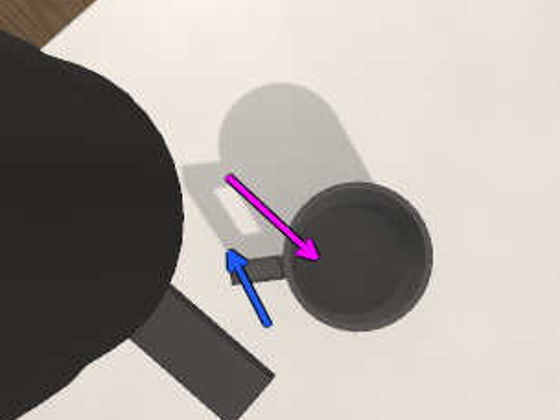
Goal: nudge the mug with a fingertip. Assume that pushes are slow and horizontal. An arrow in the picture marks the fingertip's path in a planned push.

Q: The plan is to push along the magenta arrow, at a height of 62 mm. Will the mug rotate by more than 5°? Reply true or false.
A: true
